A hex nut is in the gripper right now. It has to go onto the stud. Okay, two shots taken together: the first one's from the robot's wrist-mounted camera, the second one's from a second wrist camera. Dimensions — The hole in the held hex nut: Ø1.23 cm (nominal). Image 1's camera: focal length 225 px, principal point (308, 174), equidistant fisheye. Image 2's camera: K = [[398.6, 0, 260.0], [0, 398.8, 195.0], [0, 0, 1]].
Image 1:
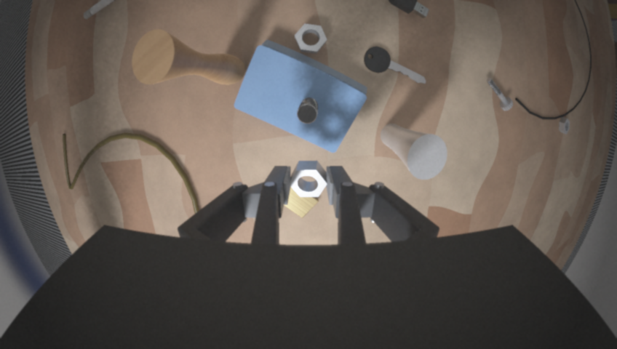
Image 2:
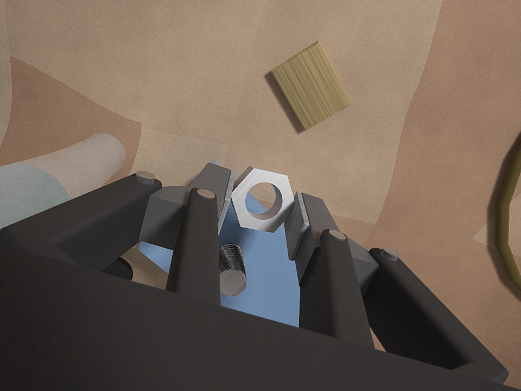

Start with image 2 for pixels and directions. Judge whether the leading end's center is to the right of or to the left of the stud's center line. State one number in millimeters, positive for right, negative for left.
13.9
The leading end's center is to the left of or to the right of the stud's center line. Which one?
Right
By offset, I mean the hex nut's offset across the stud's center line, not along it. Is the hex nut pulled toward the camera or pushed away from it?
pulled
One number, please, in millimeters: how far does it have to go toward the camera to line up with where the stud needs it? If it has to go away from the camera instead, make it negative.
-33.2 mm
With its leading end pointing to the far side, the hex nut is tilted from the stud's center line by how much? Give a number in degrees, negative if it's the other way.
6
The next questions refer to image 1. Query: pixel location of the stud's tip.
(307, 114)
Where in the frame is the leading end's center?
(309, 173)
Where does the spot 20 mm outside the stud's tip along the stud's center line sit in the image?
(304, 123)
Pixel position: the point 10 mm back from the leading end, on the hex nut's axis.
(307, 183)
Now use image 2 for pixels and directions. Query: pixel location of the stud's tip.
(231, 282)
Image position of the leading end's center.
(258, 196)
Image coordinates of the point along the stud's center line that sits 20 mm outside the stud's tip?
(232, 311)
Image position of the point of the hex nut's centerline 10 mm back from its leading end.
(263, 201)
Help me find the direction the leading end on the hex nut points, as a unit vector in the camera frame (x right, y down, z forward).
[-0.18, -0.15, 0.97]
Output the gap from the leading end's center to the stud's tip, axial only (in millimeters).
4.2
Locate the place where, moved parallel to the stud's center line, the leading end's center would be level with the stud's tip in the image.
(257, 193)
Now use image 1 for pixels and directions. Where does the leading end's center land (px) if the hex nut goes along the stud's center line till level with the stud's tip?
(309, 170)
